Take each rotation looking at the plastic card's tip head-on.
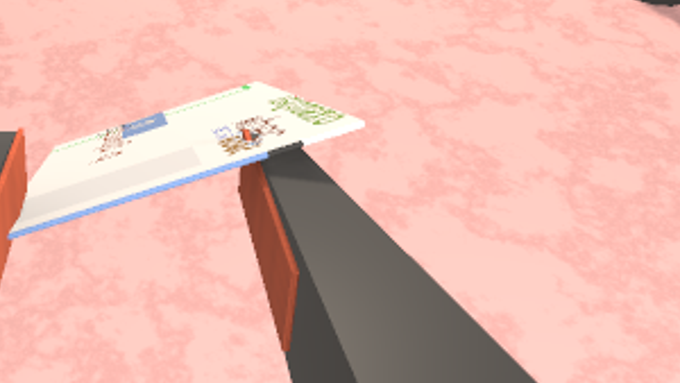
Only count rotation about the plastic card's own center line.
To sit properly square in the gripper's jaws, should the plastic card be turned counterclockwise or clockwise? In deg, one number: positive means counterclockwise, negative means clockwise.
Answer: 19
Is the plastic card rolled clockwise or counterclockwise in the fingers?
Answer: Clockwise
